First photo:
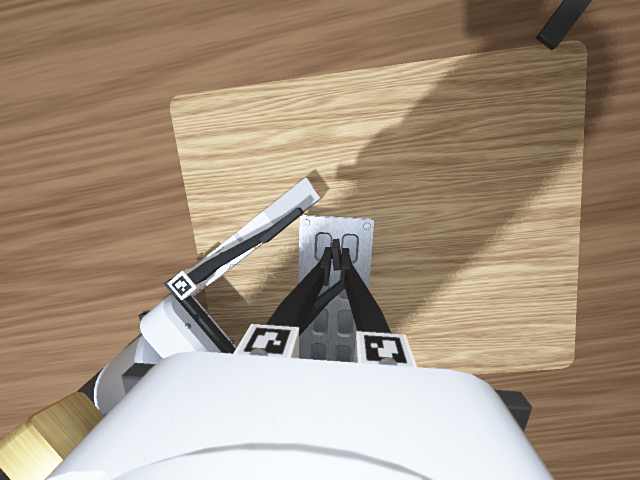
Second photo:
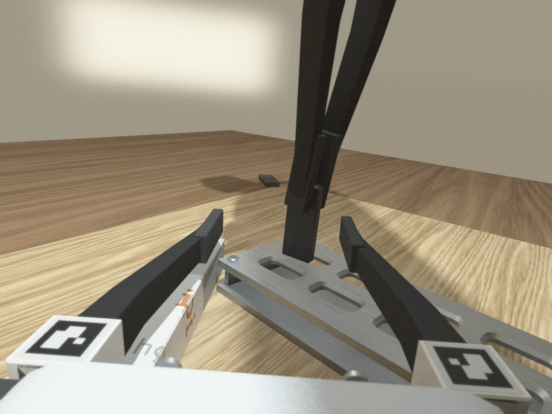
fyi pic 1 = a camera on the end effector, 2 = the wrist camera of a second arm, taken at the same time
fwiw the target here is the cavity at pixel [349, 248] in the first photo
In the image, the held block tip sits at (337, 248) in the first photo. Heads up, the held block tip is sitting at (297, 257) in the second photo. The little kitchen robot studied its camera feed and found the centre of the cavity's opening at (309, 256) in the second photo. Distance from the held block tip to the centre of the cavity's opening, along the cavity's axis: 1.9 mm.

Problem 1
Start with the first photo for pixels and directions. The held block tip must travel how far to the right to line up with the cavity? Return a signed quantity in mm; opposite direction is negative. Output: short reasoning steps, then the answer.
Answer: Tip at (337, 248), cavity at (349, 248)
Gap along the axis ≈ 1.9 mm
Pushed straight in, it lands at (337, 248)
Its miss has a component of 12.3 px to the left
Scale that way ≈ 1.19 px/mm
Offset = 12.3 / 1.19 = 10.3 mm
Final answer: 10.3
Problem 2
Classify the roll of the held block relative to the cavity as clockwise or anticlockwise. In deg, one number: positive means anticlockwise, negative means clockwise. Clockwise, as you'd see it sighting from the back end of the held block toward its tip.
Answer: 11
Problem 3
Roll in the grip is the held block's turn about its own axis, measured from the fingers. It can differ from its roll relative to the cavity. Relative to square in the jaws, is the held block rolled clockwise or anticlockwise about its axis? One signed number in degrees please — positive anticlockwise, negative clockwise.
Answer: 11
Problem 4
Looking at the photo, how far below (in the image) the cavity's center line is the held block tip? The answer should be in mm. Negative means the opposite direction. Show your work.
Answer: Tip at (337, 248), cavity at (349, 248)
Gap along the axis ≈ 1.9 mm
Pushed straight in, it lands at (337, 248)
Its miss has a component of 0.9 px toward the top of the picture
Scale that way ≈ 1.17 px/mm
Offset = 0.9 / 1.17 = 0.8 mm
Final answer: -0.8
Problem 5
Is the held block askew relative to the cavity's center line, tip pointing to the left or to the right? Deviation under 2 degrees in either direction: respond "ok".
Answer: ok
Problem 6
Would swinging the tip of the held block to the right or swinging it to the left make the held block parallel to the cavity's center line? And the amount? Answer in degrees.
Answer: 0 degrees
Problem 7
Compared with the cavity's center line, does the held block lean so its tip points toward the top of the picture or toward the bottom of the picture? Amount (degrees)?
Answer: 0 degrees
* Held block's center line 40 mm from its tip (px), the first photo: (336, 259)
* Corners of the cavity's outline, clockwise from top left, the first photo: (343, 235), (357, 236), (355, 262), (342, 261)
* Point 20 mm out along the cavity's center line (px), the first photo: (350, 253)
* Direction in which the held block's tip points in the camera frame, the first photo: [0.04, -0.16, 0.99]
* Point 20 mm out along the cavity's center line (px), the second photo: (314, 221)
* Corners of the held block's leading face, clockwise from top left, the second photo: (282, 254), (287, 252), (312, 261), (308, 263)
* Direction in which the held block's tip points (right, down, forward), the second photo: [-0.10, 0.95, 0.29]
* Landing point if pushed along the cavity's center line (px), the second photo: (297, 261)
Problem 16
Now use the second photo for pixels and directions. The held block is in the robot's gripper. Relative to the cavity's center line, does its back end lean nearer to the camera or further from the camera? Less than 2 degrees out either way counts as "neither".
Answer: neither
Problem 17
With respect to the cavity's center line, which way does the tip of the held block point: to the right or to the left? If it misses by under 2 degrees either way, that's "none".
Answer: none
